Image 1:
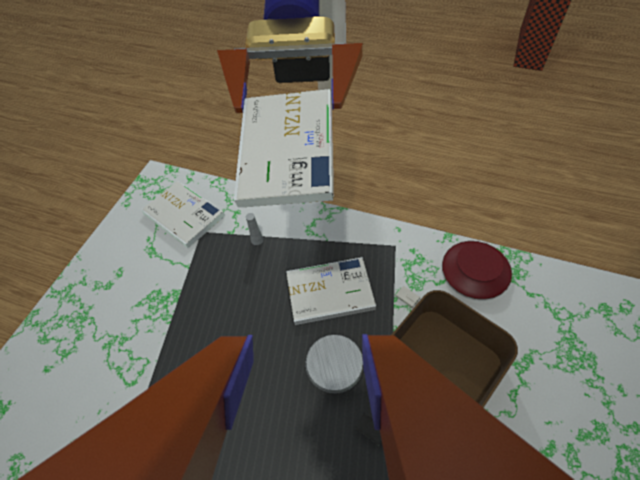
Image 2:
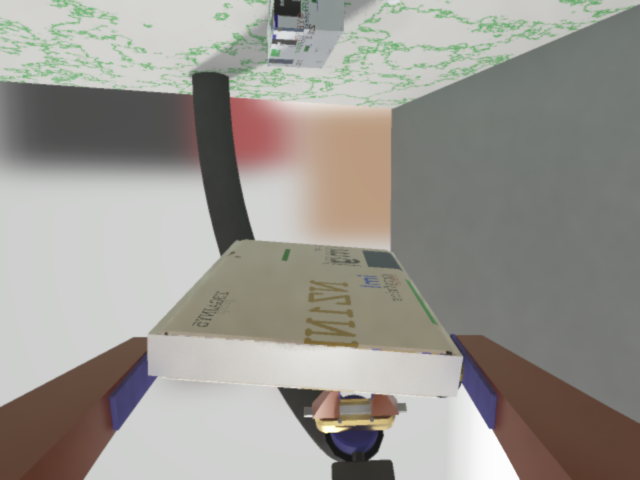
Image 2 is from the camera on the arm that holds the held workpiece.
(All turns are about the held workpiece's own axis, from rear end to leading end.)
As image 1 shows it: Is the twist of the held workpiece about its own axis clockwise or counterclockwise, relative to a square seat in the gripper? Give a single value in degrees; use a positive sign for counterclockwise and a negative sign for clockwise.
5
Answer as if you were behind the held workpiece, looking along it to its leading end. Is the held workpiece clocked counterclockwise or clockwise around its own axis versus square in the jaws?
Clockwise
